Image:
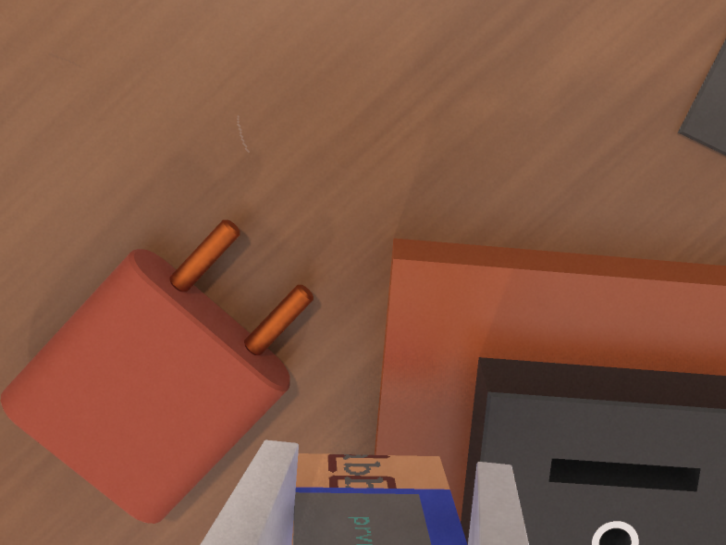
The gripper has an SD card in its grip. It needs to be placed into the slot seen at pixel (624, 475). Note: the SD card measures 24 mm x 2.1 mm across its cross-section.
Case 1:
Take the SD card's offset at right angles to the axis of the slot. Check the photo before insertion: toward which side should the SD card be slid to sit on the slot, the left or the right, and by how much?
The right, 41.9 mm
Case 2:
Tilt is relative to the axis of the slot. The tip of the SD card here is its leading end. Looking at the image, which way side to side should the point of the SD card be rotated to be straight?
Right
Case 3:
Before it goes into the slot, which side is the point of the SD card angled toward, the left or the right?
It's angled toward the left.
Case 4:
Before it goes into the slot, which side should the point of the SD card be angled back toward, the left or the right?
It should be angled back toward the right.
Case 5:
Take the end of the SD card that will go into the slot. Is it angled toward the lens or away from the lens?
Toward the lens
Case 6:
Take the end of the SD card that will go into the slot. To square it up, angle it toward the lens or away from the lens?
Away from the lens
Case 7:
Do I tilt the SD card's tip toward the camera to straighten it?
No.
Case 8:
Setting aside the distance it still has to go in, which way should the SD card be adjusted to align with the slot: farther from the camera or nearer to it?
Farther
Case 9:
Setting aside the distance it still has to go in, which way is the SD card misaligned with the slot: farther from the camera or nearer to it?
Nearer
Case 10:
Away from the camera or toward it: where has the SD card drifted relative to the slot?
Toward it
